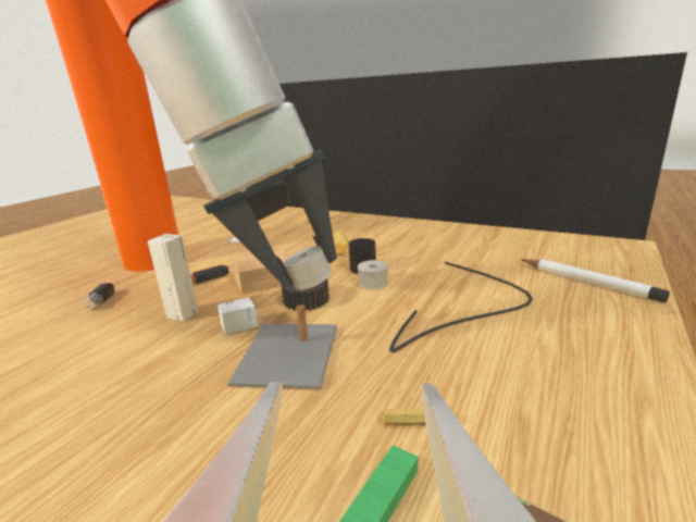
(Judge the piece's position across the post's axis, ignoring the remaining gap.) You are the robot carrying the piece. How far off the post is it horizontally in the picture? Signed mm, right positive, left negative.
+11.6 mm
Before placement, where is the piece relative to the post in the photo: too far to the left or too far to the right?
It's too far to the right.
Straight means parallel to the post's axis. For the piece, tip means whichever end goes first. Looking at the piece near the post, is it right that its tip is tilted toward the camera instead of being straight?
Yes
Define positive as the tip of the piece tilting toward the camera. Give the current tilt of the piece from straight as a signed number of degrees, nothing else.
3.2
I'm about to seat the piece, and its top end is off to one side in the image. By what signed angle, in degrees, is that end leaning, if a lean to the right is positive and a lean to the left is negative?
-19.3°
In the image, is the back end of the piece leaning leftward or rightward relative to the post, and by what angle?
Leftward, 19.3°
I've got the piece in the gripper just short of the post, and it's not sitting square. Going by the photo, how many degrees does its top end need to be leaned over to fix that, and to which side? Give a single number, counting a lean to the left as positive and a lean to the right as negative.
-19.3°
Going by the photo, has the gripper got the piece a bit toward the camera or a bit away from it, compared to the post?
A bit toward the camera, 3.6 mm.
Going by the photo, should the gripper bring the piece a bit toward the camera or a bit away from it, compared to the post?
A bit away from the camera, 3.6 mm.
